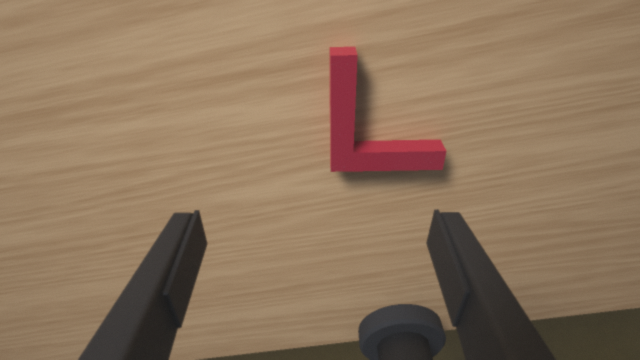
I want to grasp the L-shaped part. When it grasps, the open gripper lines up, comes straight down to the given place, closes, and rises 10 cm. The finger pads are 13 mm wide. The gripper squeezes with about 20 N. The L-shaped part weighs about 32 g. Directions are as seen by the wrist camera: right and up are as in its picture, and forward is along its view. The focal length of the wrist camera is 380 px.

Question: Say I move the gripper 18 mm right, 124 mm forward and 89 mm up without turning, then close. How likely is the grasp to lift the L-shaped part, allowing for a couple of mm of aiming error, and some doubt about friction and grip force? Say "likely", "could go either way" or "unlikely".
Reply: likely

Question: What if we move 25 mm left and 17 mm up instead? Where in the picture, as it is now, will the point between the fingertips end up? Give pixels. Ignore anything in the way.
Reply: [223, 163]

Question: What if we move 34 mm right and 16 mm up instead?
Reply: [443, 167]

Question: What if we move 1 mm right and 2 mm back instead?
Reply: [322, 227]
